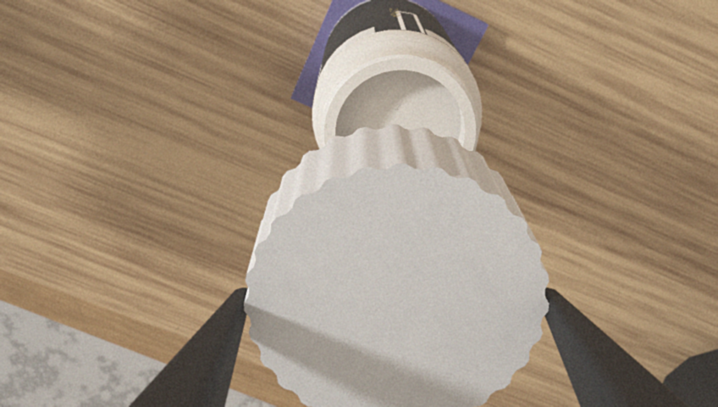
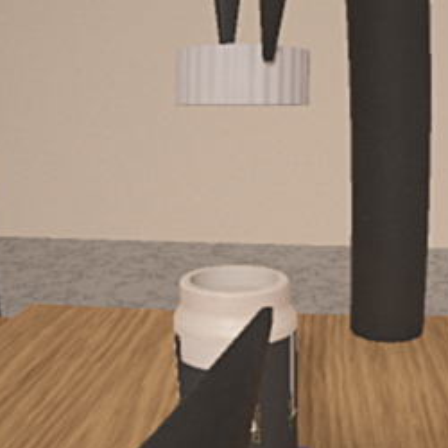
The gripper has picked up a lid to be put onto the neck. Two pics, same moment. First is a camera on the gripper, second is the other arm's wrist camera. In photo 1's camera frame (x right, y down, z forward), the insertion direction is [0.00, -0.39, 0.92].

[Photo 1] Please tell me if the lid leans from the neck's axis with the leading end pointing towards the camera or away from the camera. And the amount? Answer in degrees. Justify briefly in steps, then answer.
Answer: If it were straight, the lid would be seen about 27° from end-on
It's seen about 27° from end-on
Its rear end leans 27 - 27 = 0°
Final answer: 0 degrees
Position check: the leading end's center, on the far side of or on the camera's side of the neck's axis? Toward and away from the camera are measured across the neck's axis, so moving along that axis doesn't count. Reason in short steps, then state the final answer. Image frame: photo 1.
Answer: Photo 1: leading end at [390, 251], neck at [399, 134]
Photo 2: leading end at [242, 104], neck at [234, 278]
Let g be the gap along the axis, d the offset away from photo 1's camera, and s the offset to the right in photo 1
s ≈ -6.3 mm
In photo 1 it looks 24.8 mm out along the axis: 0.31 g + 0.95 d + 0.04 s = 24.8
In photo 2 it looks 74.2 mm out along the axis: 0.96 g + 0.11 d + 0.24 s = 74.2
Solving: g = 78.8 mm, d = 0.7 mm
Final answer: Far side
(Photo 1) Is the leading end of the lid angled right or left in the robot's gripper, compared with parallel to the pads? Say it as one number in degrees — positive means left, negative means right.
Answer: 1
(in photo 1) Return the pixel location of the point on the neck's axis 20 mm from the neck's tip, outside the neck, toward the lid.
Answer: [403, 155]
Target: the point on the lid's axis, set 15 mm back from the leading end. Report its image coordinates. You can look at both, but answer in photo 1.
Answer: [394, 285]
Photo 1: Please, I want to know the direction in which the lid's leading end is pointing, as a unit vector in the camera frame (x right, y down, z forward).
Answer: [-0.01, -0.39, 0.92]
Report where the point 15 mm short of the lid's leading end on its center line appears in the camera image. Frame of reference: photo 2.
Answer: [242, 70]
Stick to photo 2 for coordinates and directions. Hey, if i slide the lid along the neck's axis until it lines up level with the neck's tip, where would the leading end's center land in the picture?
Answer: [242, 281]
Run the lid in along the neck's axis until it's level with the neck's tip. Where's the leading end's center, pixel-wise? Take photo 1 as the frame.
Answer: [380, 140]
